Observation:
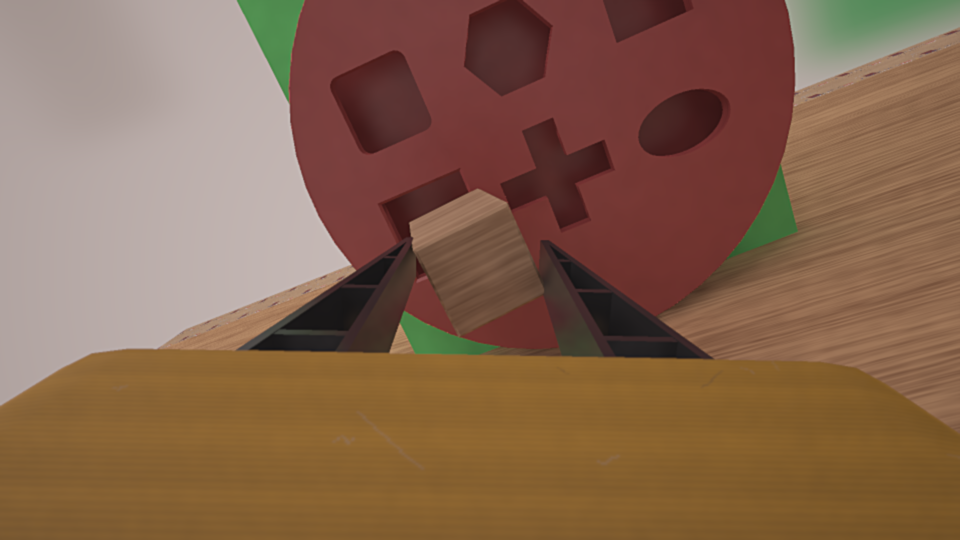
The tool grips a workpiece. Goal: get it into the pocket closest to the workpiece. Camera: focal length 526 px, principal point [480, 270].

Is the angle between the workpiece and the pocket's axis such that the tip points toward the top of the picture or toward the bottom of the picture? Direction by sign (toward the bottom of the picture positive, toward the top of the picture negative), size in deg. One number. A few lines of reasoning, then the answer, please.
Tip at [460, 238]
50 mm back along its center line: [477, 264]
If it were straight, that would be at [454, 275]
The difference has a component of 10.7 px toward the top of the picture
At about 3.02 px/mm, that's 10.7 / 3.02 = 3.5 mm
Its rear end leans asin(3.5 / 50) = 4° that way, so its tip points toward the bottom of the picture
Final answer: 4
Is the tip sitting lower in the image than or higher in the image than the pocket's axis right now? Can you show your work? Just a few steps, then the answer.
Tip at [460, 238], pocket at [437, 227]
Gap along the axis ≈ 16.5 mm
Pushed straight in, it lands at [461, 229]
Its miss has a component of 2.5 px toward the bottom of the picture
Scale that way ≈ 2.24 px/mm
Offset = 2.5 / 2.24 = 1.1 mm
Final answer: Lower
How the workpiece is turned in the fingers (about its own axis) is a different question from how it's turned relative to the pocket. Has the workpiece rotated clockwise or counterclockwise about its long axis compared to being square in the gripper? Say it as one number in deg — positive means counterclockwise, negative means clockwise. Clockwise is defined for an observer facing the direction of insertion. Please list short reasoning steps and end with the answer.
Across its tip, its midline runs from [428, 254] to [491, 222]
Square in the fingers, that would run from [424, 238] to [494, 238]
So it's rolled about 27° counterclockwise
Final answer: 27
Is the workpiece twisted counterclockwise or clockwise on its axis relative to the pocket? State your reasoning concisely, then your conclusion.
Across its tip, its midline runs from [428, 254] to [491, 222]
Matched to the pocket, that would run from [427, 253] to [492, 224]
So it's rolled about 2° counterclockwise
Final answer: Counterclockwise
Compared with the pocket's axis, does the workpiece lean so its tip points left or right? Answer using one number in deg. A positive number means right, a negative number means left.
-8
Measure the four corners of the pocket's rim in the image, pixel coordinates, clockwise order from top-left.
[380, 205], [459, 171], [492, 249], [417, 280]
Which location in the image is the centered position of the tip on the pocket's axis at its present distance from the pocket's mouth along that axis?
[434, 235]
